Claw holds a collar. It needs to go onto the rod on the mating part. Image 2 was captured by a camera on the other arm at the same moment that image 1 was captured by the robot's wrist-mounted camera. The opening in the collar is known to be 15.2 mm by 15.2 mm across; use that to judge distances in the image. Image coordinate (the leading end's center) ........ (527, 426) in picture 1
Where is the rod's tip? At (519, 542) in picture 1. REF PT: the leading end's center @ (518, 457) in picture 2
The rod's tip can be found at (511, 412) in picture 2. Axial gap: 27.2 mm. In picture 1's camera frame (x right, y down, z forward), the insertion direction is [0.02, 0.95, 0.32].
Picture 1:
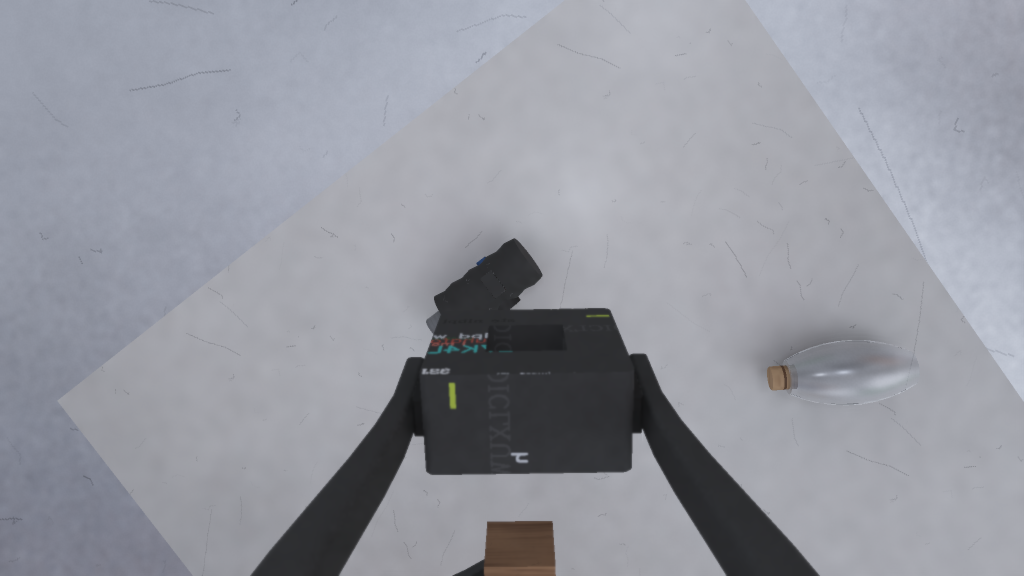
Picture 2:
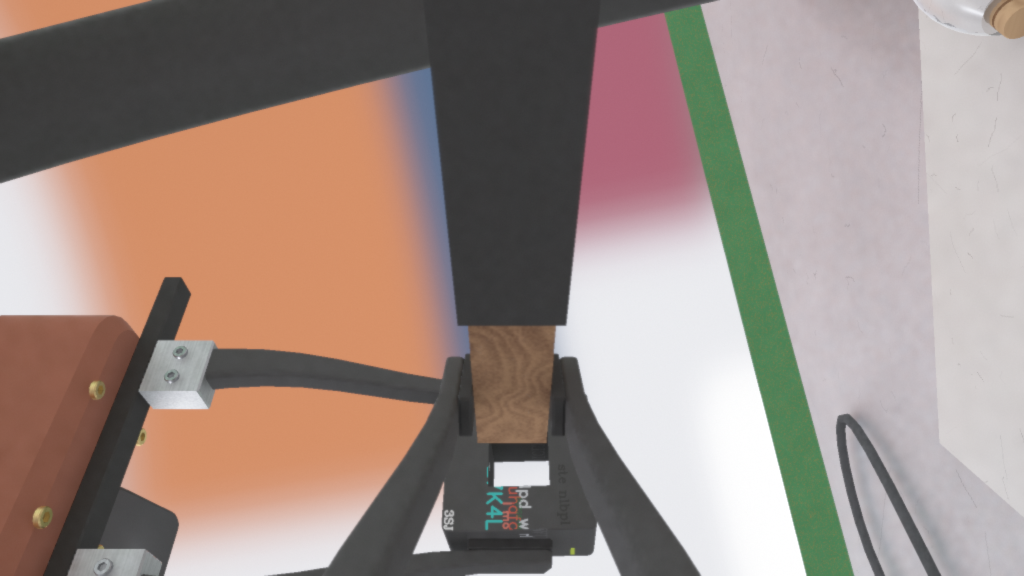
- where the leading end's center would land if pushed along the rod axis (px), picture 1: (529, 537)

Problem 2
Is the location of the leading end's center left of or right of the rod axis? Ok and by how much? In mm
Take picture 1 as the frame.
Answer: right, 2.2 mm

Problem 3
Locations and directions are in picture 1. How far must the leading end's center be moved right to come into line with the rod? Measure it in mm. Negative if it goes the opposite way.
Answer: -2.2
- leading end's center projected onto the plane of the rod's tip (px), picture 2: (519, 403)
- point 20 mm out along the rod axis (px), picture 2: (511, 452)
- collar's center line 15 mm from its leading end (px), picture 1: (526, 357)

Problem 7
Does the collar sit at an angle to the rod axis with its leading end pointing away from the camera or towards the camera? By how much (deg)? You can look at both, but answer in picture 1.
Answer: towards, 3 deg

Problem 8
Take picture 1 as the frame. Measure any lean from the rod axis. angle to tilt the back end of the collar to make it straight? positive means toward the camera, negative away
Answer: +3°

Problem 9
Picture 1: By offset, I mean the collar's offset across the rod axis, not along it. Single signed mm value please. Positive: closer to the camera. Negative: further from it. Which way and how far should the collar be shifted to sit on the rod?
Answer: 1.6

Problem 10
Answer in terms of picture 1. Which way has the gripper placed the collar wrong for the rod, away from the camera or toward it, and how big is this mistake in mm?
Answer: Away from the camera, 1.6 mm.
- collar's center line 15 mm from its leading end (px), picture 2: (521, 481)
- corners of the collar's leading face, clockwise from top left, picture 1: (446, 391), (608, 388), (633, 473), (424, 476)
